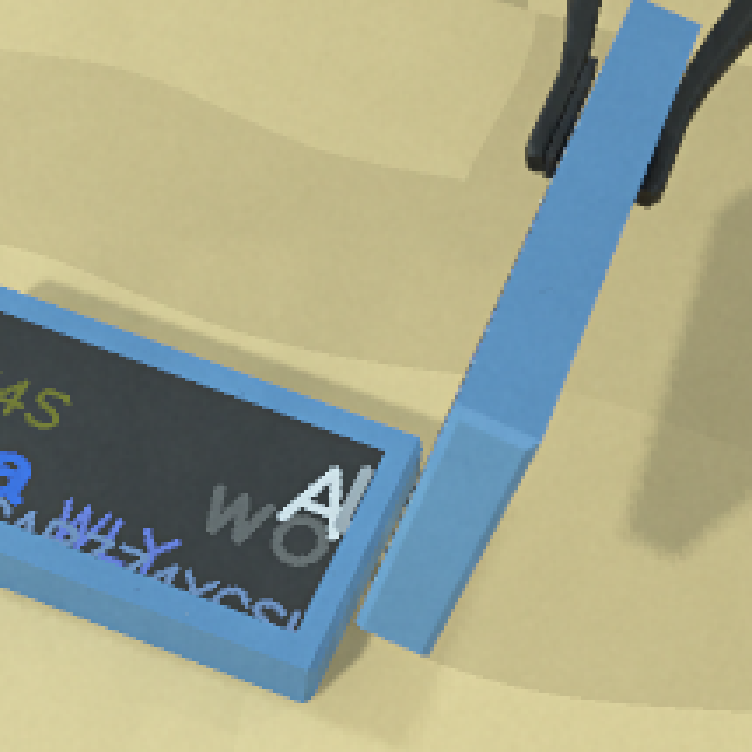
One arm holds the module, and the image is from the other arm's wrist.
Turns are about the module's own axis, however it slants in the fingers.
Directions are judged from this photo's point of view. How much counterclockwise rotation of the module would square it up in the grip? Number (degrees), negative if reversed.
9
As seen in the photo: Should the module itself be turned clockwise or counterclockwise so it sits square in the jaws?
counterclockwise
